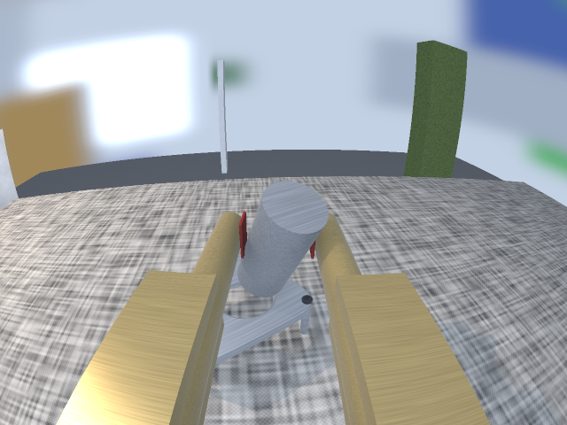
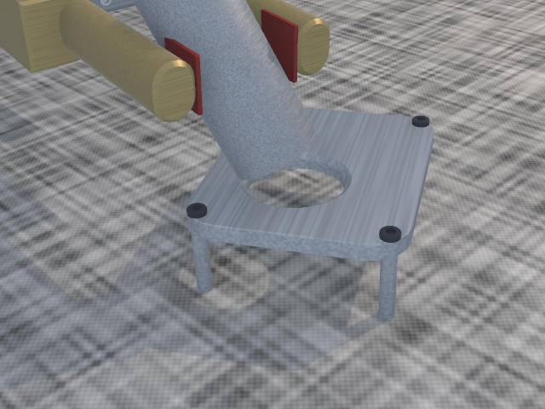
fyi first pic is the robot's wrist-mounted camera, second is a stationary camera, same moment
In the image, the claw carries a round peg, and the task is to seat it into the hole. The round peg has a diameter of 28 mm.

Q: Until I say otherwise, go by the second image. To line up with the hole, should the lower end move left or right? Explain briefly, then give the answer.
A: Lower end at (276, 154), hole at (295, 178)
Gap along the axis ≈ 13.9 mm
Pushed straight in, it lands at (278, 192)
Its miss has a component of 17.7 px left
Scale that way ≈ 3.11 px/mm
Offset = 17.7 / 3.11 = 5.7 mm
So: Right
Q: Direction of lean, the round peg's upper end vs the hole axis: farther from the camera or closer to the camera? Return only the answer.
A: Farther
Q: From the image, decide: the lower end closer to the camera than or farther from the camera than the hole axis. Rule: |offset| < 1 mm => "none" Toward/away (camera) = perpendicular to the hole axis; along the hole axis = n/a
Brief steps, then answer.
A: The second image: lower end at (276, 154), hole at (295, 178)
The first image: lower end at (261, 274), hole at (245, 296)
Let g be the gap along the axis, d the offset away from the second image's camera, and s the offset to the right in the second image
s ≈ -5.7 mm
In the second image it looks 7.6 mm out along the axis: 0.87 g + 0.5 d + 0.01 s = 7.6
In the first image it looks 11.3 mm out along the axis: 0.73 g - 0.47 d + 0.5 s = 11.3
Solving: g = 13.8 mm, d = -8.7 mm
So: Closer
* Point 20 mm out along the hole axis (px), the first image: (243, 269)
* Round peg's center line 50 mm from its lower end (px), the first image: (288, 220)
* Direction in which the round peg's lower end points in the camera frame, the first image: [-0.29, 0.62, 0.73]
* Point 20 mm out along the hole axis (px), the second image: (294, 122)
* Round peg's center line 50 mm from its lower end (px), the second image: (194, 8)
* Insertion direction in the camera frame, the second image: [0.04, 0.85, 0.53]
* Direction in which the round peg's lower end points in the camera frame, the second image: [0.47, 0.81, 0.36]
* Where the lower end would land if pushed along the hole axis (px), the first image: (262, 292)
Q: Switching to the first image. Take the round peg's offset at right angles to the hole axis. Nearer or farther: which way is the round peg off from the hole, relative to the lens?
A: Farther
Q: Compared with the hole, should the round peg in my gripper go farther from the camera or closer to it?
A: It should go closer to the camera.
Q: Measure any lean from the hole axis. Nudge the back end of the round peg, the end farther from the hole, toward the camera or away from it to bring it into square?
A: Away from it
